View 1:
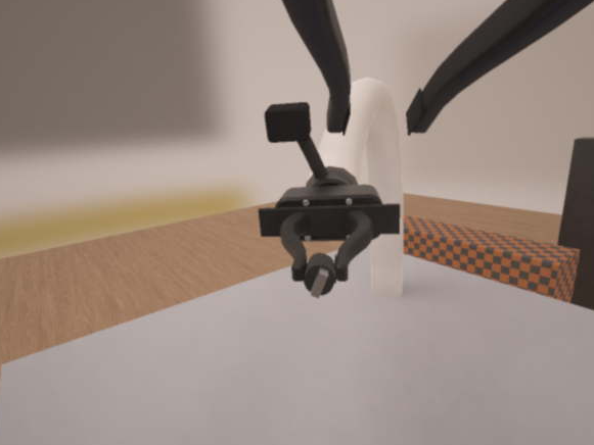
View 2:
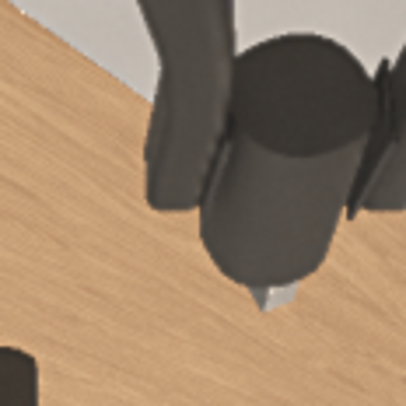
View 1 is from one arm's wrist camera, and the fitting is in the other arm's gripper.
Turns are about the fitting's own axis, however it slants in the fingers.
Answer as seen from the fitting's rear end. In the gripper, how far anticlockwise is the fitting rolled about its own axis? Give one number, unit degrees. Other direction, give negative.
+23

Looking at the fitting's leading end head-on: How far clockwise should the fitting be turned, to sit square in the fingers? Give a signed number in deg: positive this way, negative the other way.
-23

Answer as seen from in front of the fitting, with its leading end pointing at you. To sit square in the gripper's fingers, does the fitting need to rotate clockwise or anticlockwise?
anticlockwise

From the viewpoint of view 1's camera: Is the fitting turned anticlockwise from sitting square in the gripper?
no
